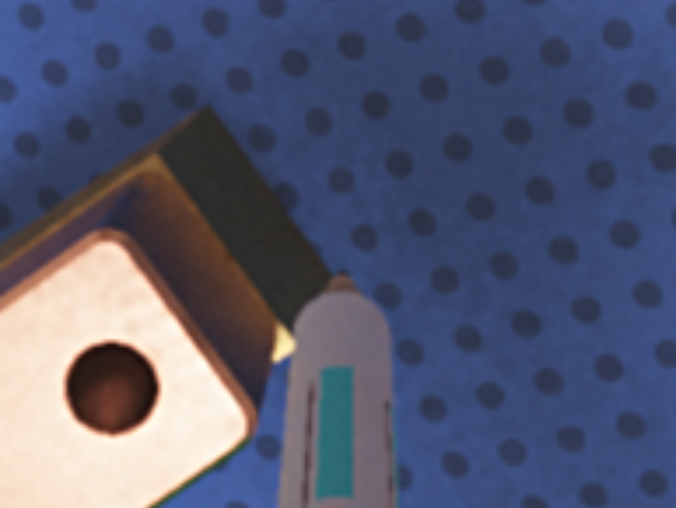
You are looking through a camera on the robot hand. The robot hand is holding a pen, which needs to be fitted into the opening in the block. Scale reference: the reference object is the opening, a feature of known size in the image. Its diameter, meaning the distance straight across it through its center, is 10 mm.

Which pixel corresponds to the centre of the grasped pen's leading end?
[342, 273]

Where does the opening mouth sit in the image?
[111, 388]

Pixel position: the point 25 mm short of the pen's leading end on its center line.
[341, 352]

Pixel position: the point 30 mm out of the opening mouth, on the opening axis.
[64, 482]

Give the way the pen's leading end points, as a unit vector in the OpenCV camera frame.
[0.00, -0.13, 0.99]

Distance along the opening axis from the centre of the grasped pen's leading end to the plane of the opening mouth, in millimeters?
0.2 mm

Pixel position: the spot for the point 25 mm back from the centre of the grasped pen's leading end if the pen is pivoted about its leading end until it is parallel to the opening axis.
[332, 335]

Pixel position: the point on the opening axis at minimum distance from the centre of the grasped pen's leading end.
[111, 389]

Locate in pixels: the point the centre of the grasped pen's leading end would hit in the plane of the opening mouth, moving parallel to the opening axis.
[342, 273]

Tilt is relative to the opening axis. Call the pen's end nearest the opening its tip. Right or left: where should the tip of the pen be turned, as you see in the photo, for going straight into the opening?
right

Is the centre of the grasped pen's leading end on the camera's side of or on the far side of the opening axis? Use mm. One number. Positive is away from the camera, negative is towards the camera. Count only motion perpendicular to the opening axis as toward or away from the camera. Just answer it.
-20.4

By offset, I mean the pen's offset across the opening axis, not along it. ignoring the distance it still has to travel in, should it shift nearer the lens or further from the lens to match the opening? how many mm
further from the lens, 20.4 mm

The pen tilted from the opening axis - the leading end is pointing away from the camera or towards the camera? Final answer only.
towards

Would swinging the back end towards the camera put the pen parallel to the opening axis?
yes

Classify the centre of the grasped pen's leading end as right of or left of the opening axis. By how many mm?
19.5 mm right

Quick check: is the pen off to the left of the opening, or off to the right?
It's off to the right.

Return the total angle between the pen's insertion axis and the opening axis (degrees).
4.2
